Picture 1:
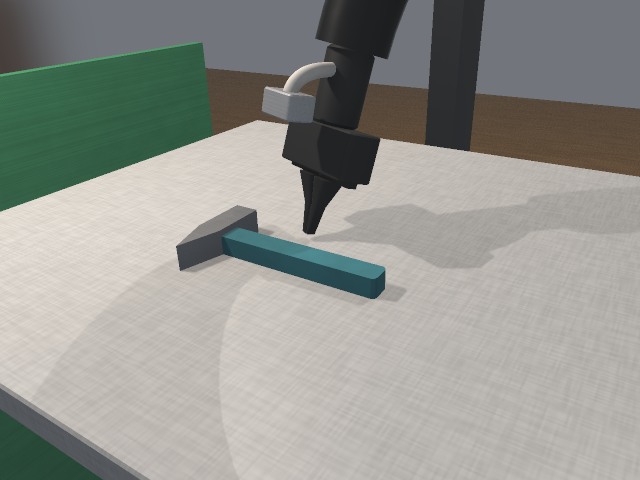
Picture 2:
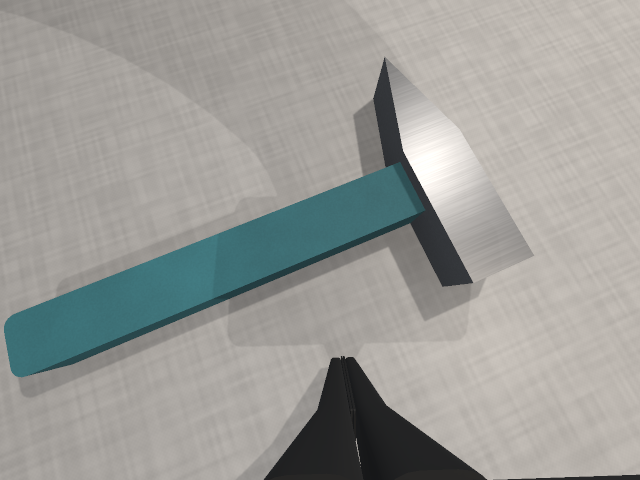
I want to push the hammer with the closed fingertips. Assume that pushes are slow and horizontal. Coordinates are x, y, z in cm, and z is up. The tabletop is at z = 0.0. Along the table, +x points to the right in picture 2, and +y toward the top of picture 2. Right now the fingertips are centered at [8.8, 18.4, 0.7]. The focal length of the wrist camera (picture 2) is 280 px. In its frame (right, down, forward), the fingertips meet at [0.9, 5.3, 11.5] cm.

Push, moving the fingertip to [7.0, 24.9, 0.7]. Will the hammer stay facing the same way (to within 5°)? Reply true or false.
false
